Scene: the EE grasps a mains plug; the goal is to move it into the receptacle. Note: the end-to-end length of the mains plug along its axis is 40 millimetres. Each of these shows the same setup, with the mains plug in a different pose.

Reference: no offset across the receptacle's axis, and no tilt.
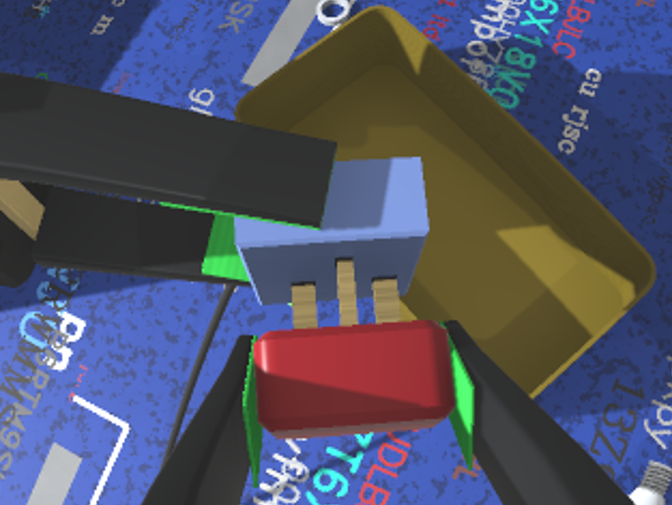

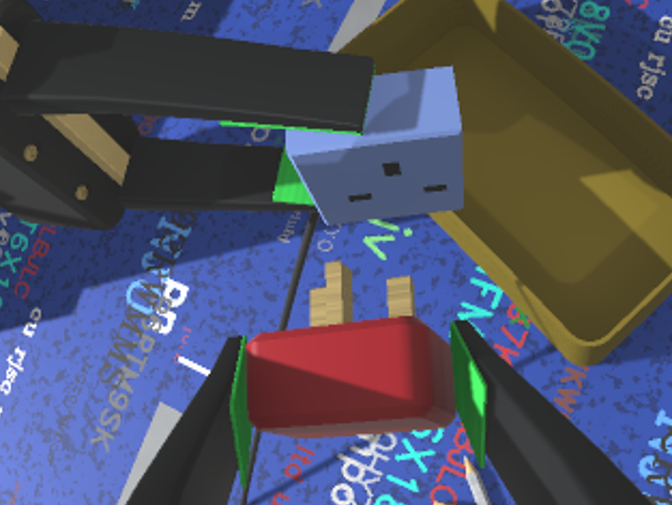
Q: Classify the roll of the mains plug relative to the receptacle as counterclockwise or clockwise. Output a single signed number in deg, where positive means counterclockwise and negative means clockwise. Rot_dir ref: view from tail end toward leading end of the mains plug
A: 11

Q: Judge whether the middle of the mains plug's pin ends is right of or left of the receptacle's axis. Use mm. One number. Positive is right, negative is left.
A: -14.3

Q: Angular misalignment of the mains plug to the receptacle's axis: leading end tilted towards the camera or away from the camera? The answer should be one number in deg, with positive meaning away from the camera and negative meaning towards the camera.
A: 2
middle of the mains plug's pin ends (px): (349, 273)

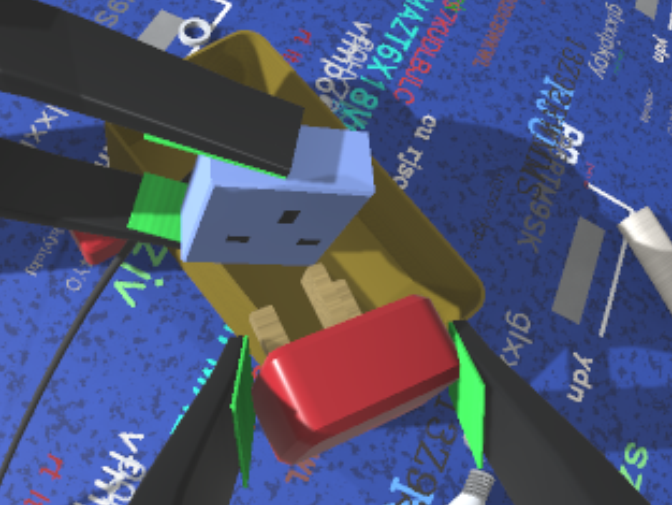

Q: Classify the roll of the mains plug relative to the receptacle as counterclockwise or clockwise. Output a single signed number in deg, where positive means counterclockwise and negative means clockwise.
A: 3

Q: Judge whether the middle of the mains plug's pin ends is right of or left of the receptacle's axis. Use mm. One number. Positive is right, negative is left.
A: 4.9

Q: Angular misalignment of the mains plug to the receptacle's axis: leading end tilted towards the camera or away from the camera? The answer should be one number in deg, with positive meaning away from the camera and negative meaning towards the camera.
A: -1
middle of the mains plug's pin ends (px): (303, 282)

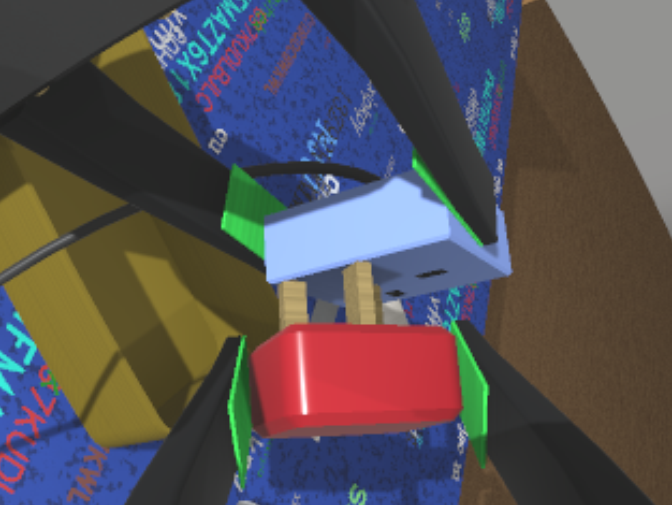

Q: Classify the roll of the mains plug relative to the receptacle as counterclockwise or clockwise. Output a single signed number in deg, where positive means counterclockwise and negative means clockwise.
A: 34

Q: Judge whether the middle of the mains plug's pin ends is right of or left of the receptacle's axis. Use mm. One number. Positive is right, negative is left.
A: -16.6

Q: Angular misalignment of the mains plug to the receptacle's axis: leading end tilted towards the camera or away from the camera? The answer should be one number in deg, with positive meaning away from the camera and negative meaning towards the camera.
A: 0
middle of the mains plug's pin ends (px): (344, 273)

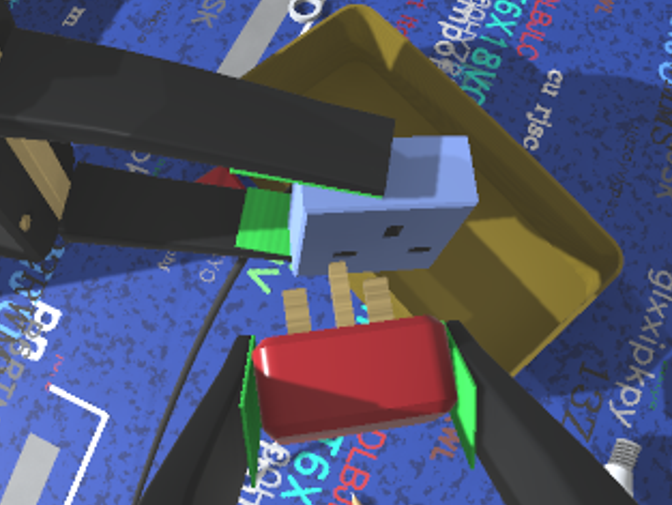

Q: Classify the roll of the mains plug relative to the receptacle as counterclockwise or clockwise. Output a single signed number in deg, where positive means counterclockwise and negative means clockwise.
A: 4

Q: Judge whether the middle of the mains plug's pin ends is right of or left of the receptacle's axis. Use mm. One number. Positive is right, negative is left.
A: -15.0

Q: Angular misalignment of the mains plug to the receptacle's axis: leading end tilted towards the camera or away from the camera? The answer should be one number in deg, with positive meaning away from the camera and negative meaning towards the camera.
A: 0
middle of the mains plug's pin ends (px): (335, 274)

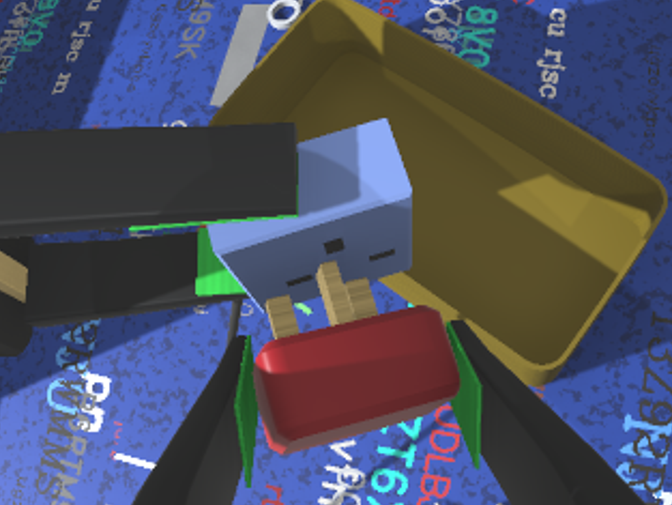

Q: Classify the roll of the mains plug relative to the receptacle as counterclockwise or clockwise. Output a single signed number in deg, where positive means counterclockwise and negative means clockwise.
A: -15

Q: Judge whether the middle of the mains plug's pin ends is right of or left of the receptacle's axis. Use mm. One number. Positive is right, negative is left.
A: -5.4

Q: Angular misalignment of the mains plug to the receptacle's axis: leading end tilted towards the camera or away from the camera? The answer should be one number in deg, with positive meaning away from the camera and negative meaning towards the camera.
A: 0
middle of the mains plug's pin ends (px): (321, 277)
